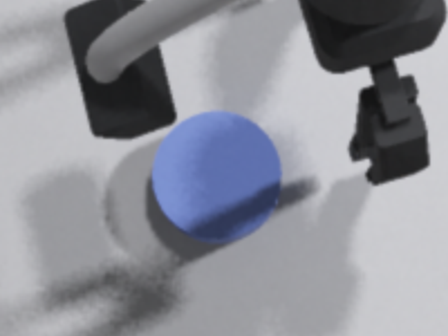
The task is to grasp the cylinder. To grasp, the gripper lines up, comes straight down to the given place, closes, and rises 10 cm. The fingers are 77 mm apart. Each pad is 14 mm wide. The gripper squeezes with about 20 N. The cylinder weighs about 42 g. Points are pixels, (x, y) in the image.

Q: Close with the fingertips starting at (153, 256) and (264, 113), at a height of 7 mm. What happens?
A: It's held firmly, and lifts cleanly.
